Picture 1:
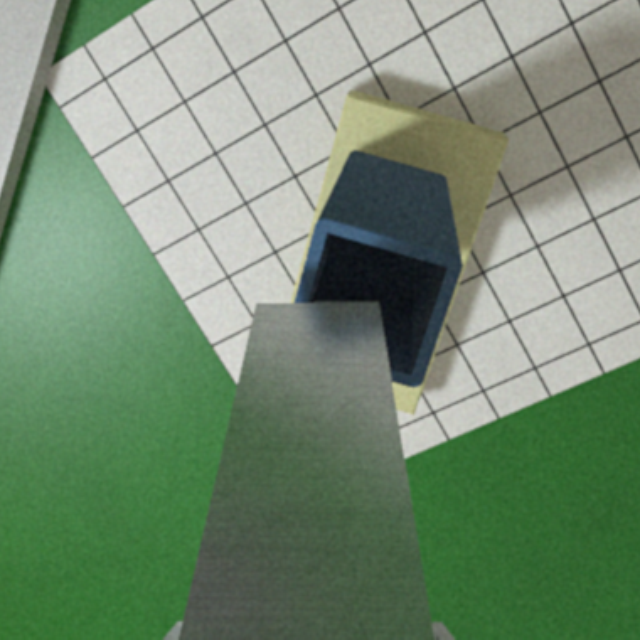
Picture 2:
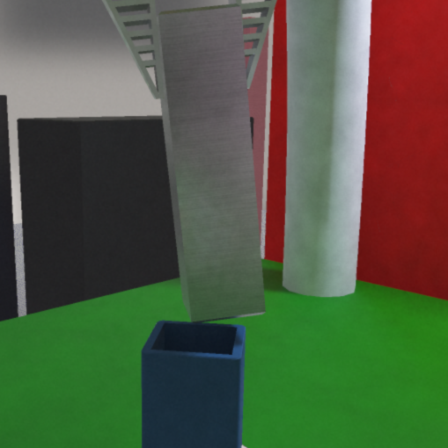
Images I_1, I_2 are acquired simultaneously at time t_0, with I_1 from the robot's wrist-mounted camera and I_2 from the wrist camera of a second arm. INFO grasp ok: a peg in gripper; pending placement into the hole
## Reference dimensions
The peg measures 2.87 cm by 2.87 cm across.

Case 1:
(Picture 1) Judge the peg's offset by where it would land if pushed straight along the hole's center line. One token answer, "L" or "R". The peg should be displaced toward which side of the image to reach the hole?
R
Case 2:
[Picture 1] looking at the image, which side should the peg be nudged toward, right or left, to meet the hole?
right
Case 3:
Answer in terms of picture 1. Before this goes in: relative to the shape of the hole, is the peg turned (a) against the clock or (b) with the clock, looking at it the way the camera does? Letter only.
a
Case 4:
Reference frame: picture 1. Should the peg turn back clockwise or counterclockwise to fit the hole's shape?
clockwise
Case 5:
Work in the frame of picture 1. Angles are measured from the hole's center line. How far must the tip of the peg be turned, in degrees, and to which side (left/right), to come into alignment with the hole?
7 degrees, right
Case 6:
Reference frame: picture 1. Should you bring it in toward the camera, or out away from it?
In toward the camera
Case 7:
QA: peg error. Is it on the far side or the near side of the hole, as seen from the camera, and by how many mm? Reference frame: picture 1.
Far side, 12.5 mm
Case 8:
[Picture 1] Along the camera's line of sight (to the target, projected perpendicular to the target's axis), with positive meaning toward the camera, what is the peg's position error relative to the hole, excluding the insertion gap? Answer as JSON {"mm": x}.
{"mm": -12.5}
